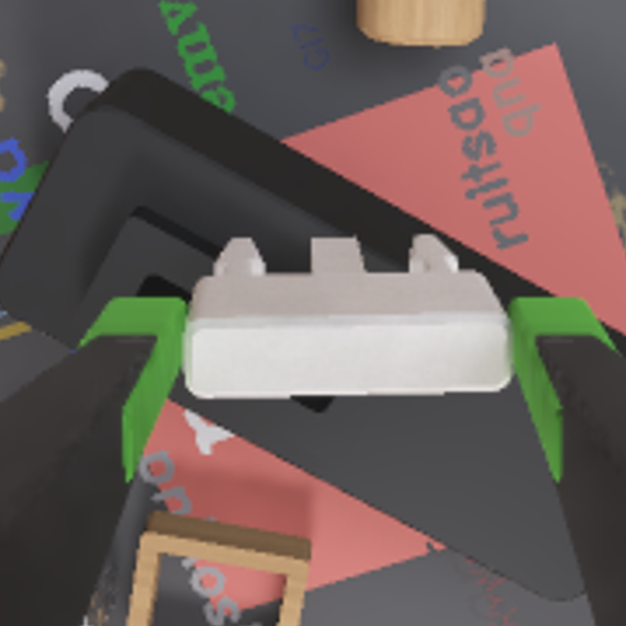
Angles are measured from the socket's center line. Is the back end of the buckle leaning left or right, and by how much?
Right, 4.3°
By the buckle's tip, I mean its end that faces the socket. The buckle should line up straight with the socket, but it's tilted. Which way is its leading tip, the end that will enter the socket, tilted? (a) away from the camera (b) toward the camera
a
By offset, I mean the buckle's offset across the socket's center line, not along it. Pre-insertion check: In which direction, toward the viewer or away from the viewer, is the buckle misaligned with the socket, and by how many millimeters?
Toward the viewer, 20 mm
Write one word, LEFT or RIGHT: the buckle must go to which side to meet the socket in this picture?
LEFT
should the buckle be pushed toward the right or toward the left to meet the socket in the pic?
toward the left
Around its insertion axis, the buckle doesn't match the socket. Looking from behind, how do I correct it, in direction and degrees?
Clockwise by 29.7°
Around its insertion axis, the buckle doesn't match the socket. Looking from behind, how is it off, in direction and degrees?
Counter-clockwise by 29.7°
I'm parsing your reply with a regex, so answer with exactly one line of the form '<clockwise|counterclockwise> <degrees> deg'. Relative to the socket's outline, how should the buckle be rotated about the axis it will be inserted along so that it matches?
clockwise 29.7 deg
